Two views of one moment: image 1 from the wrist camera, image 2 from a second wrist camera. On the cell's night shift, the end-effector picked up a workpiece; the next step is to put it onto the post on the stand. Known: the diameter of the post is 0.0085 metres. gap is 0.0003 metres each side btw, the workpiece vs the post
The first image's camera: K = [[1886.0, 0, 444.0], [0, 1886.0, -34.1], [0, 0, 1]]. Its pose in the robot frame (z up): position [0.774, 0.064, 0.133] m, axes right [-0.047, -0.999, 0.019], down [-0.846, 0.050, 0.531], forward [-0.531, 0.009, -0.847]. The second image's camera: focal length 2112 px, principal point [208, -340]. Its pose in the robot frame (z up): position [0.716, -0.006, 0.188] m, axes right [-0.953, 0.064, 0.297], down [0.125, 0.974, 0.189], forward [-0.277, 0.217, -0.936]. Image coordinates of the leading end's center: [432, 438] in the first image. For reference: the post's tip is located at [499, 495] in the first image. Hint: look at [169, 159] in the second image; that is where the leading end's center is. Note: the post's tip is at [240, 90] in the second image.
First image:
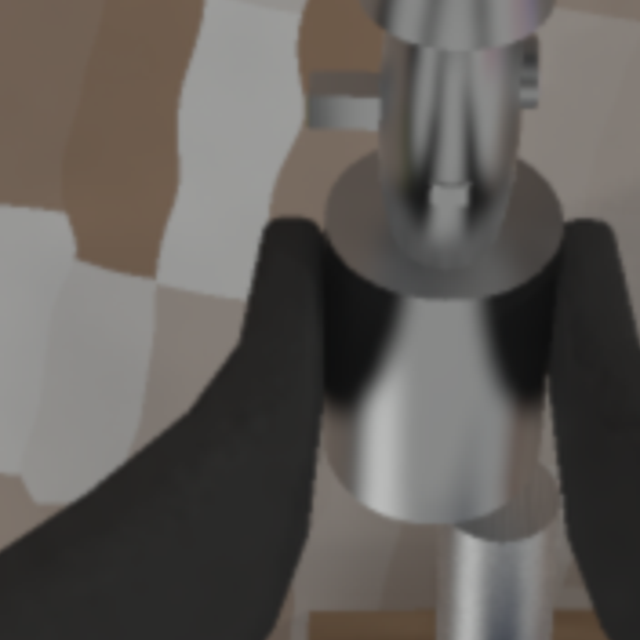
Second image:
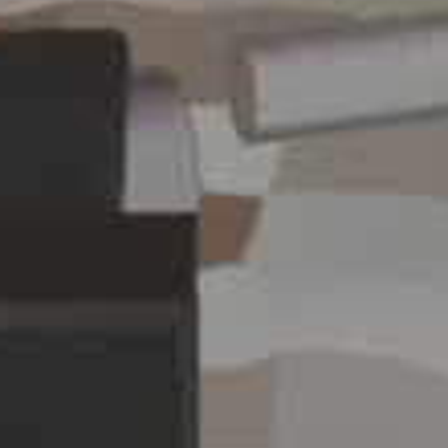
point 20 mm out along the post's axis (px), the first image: [508, 278]
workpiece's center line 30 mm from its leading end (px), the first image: [450, 97]
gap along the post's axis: 6 mm
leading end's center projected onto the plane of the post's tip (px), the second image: [241, 149]
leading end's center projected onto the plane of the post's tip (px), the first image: [431, 499]

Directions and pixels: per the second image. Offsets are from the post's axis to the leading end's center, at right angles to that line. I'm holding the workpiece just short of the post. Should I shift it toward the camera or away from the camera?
I should shift it toward the camera.

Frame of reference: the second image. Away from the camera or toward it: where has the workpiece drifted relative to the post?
Away from it

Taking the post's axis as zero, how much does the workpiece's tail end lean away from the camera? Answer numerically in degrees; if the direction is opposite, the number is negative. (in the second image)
-3

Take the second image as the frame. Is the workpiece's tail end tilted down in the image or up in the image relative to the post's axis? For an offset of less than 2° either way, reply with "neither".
neither
